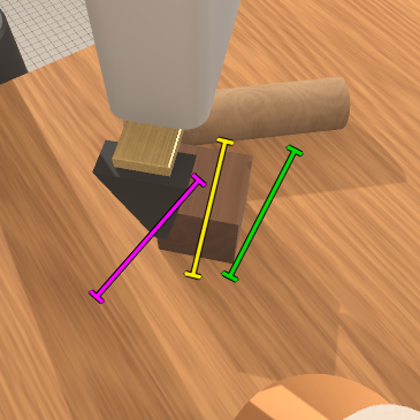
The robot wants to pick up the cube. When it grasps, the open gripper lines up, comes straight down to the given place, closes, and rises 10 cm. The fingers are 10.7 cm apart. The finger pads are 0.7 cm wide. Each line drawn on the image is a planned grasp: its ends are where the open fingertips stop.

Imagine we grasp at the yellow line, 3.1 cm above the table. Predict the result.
It's held firmly, and lifts cleanly.
